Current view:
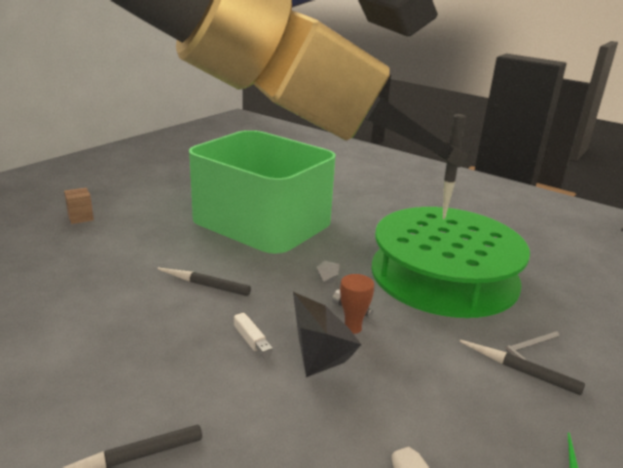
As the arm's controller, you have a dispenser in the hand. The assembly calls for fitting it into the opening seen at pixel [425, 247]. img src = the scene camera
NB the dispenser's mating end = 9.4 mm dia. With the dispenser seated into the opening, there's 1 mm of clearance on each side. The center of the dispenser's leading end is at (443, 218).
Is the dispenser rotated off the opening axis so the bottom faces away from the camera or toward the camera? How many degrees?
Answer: toward, 2 degrees
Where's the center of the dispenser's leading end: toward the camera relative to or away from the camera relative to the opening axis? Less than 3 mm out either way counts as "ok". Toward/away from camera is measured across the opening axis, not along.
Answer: away
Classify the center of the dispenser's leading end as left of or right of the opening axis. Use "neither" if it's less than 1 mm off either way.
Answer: right
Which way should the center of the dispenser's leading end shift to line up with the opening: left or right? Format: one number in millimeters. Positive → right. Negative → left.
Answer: -11.5
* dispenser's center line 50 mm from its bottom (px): (452, 163)
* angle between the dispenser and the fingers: 61 degrees
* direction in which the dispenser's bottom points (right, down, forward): [-0.04, 0.90, 0.42]
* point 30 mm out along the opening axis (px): (430, 216)
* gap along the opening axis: 26.4 mm
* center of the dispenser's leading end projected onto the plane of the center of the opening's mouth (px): (439, 245)
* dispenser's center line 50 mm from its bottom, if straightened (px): (453, 164)
